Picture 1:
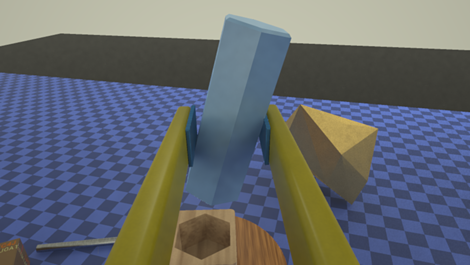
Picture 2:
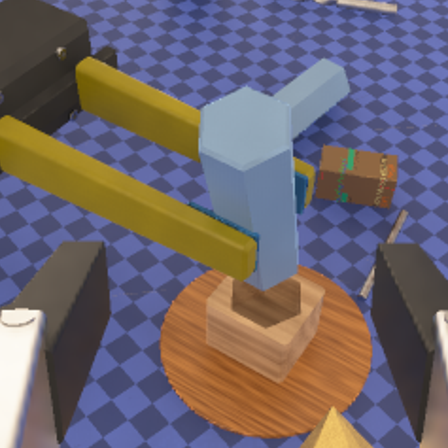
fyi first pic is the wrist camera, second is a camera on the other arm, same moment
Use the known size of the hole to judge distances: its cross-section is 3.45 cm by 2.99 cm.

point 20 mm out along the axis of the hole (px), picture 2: [269, 266]
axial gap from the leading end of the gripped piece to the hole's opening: 31.6 mm
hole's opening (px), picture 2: [266, 296]
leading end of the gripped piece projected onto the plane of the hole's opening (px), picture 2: [259, 305]
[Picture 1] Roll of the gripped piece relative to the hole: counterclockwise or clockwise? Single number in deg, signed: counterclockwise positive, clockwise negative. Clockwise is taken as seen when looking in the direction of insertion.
0
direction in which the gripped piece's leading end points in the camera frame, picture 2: [0.07, 0.41, 0.91]
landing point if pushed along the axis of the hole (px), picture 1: [214, 233]
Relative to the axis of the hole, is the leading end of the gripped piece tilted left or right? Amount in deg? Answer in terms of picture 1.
15° left
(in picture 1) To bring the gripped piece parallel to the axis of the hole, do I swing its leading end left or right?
right
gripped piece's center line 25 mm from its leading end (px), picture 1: [223, 146]
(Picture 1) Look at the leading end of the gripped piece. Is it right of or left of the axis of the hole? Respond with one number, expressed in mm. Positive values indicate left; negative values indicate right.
-6.0
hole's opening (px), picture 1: [203, 234]
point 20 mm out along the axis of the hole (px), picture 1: [201, 206]
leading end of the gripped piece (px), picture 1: [211, 188]
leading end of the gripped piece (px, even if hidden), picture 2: [264, 257]
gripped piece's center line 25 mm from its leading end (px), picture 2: [259, 226]
